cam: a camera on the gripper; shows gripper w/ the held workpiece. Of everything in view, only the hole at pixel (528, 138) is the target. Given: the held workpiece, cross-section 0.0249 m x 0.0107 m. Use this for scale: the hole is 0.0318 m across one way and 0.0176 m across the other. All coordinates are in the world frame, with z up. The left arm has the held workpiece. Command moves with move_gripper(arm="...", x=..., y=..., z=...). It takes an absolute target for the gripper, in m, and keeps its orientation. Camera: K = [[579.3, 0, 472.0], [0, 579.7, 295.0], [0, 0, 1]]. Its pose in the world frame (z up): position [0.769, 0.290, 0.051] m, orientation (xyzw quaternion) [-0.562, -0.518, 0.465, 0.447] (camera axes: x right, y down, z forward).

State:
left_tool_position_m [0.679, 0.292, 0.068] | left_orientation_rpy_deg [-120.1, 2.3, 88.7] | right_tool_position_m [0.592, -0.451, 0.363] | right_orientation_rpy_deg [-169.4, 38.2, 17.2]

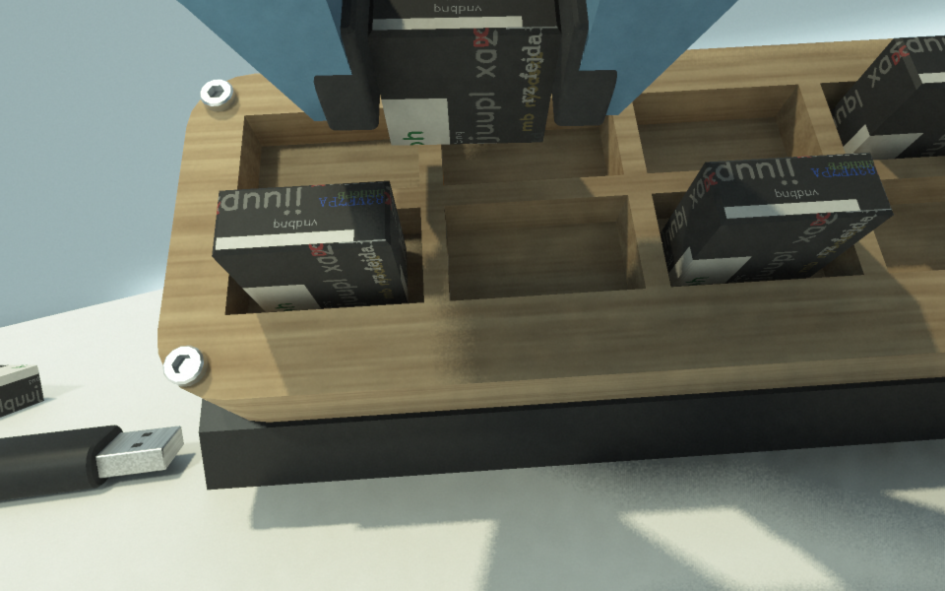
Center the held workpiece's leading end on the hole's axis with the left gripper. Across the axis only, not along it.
move_gripper(arm="left", x=0.679, y=0.303, z=0.068)
